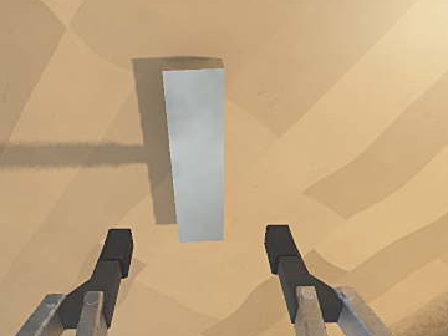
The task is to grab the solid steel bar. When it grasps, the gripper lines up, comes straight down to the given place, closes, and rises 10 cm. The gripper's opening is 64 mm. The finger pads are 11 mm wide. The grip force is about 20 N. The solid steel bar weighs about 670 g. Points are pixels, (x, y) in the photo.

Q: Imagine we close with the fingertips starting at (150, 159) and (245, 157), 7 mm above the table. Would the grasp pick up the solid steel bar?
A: Yes
